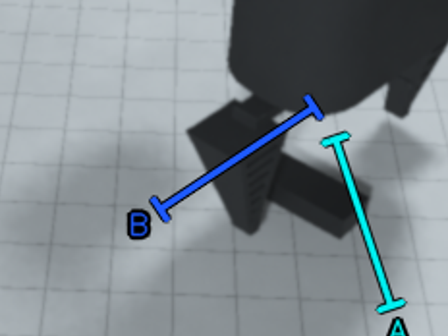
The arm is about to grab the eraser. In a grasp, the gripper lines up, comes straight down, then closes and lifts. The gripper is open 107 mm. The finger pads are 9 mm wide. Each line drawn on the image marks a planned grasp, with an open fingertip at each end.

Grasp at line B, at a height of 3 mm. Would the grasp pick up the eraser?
No.
